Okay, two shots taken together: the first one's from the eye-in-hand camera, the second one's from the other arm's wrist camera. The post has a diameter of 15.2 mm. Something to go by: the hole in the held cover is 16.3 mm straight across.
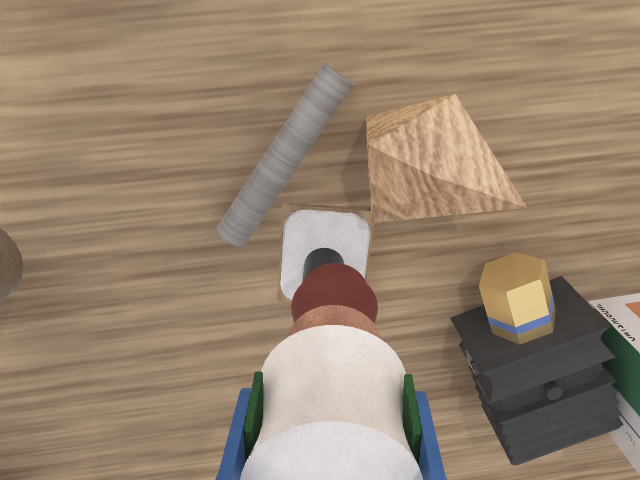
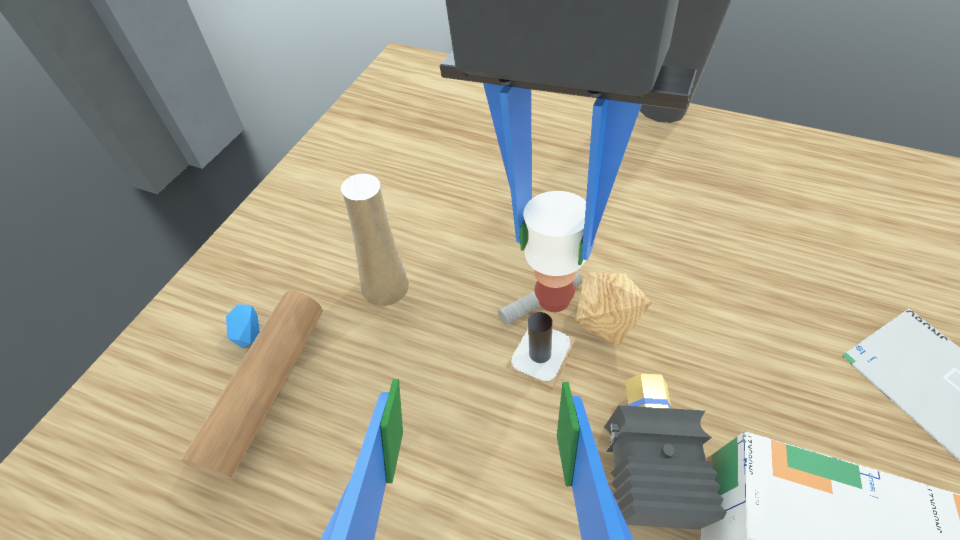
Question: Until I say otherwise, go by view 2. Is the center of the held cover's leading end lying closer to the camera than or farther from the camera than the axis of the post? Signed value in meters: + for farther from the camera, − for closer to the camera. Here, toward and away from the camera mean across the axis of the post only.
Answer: 0.012
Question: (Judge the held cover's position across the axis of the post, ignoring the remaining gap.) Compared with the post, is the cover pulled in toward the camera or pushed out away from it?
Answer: Pushed out
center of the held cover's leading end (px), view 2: [554, 299]
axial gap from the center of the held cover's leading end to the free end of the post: 0.007 m
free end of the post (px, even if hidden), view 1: [321, 320]
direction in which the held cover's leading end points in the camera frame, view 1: [0.01, -0.42, 0.91]
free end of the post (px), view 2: [540, 321]
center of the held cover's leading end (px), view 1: [334, 292]
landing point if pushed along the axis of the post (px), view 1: [334, 281]
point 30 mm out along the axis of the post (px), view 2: [540, 292]
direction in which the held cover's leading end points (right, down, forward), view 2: [0.10, 0.65, 0.75]
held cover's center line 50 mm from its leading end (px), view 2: [556, 243]
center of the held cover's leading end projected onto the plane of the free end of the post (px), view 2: [553, 306]
